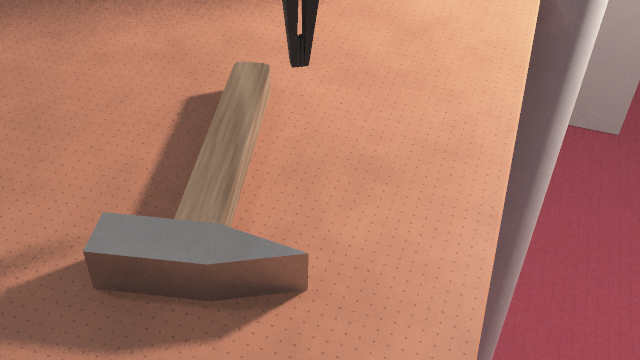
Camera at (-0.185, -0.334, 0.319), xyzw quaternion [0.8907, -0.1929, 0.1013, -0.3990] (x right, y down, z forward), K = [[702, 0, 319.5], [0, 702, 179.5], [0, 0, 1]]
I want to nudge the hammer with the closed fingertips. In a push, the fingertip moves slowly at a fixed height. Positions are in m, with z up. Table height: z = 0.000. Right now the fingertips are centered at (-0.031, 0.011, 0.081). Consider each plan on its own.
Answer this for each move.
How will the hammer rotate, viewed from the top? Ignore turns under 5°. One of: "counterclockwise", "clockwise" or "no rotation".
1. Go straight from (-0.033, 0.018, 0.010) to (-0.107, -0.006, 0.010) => counterclockwise
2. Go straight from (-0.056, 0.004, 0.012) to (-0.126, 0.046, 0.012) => counterclockwise
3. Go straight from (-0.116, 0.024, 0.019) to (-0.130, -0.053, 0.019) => clockwise
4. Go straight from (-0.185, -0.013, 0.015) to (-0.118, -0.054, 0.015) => no rotation
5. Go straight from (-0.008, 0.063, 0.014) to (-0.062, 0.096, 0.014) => counterclockwise
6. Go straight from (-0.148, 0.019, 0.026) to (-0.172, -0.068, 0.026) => counterclockwise
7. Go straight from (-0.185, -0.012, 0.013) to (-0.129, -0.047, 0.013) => no rotation
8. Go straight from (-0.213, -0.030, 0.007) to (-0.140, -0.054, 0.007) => counterclockwise
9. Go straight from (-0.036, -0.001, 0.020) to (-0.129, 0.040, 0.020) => counterclockwise
